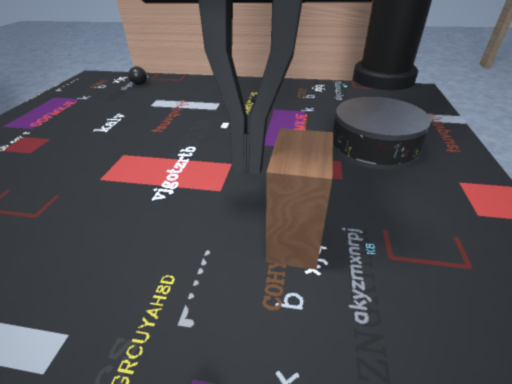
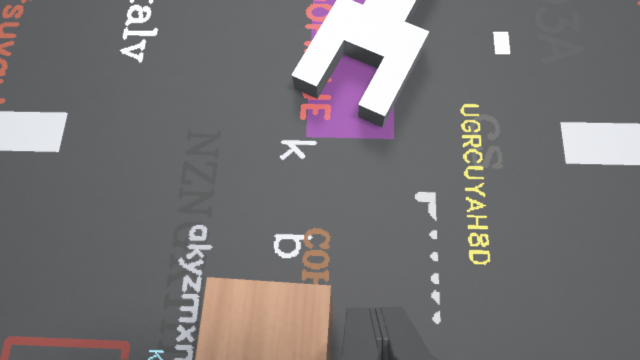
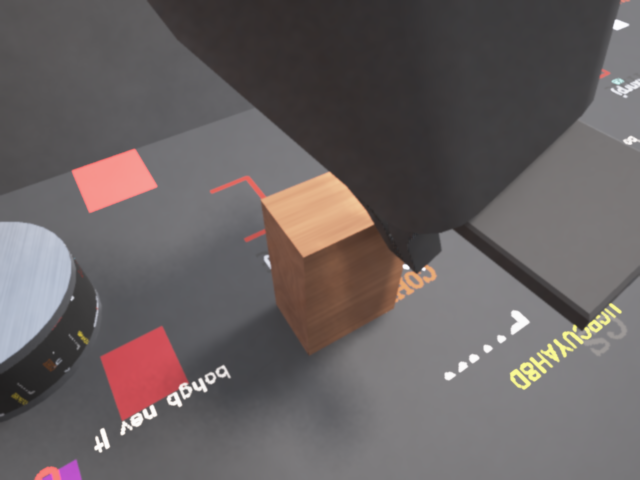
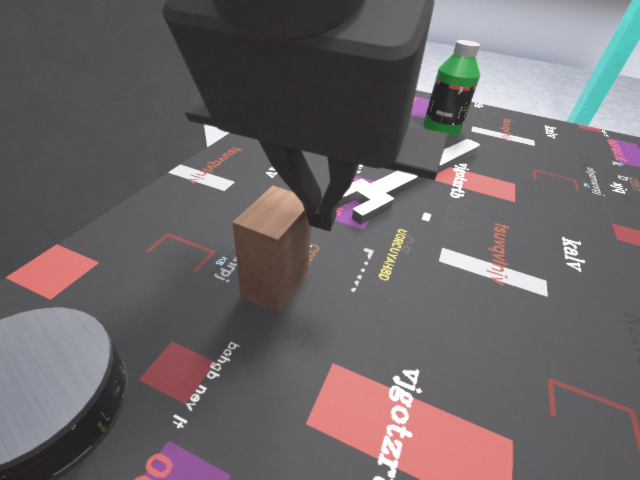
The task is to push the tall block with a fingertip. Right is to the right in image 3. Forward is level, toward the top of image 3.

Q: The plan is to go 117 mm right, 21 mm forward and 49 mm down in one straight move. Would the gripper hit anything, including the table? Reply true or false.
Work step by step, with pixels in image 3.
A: Path of the gripper's tip: (414, 249) to (638, 280)
Height above the table: 65 mm to 15 mm
Nothing is in the way.
Answer: false
